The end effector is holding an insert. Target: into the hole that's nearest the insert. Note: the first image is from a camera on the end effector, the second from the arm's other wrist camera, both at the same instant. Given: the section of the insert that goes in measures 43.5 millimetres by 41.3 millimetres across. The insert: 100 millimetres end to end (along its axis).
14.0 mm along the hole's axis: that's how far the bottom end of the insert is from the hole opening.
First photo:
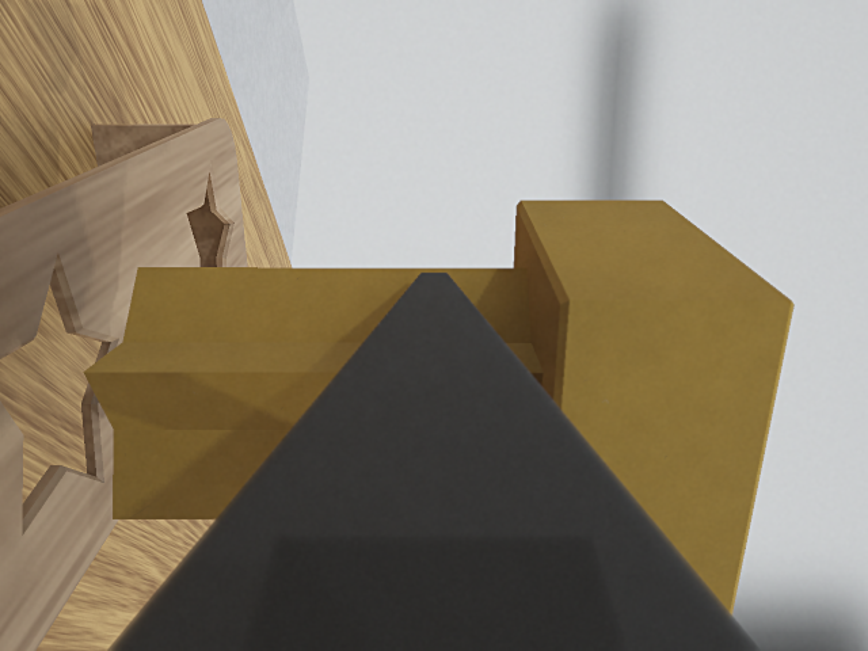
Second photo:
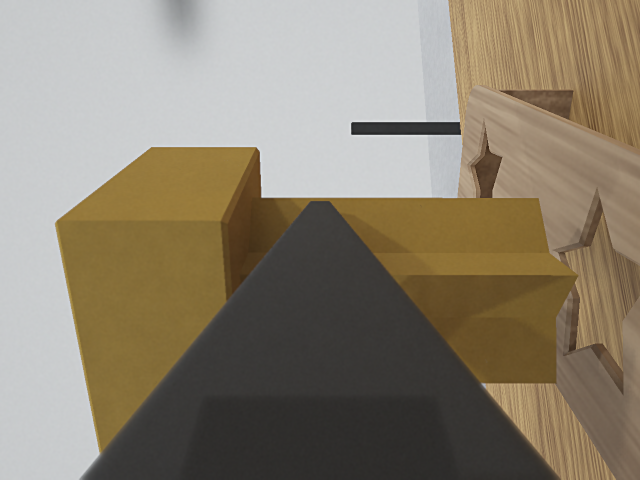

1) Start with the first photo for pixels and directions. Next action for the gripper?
It's lined up and straight, so push it straight in.
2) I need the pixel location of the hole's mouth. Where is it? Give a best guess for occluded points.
(63, 394)
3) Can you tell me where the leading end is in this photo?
(141, 394)
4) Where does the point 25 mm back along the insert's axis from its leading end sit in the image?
(279, 394)
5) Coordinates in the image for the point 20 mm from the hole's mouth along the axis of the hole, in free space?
(174, 394)
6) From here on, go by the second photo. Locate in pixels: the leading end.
(535, 291)
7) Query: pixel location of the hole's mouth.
(593, 291)
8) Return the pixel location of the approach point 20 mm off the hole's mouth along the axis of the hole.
(511, 291)
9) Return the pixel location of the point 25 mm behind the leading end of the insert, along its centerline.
(433, 291)
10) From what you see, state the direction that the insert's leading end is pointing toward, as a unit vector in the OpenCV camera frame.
[1.00, 0.00, 0.00]
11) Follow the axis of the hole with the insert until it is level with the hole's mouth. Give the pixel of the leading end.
(592, 291)
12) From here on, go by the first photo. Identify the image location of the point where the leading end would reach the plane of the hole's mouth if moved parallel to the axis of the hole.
(63, 394)
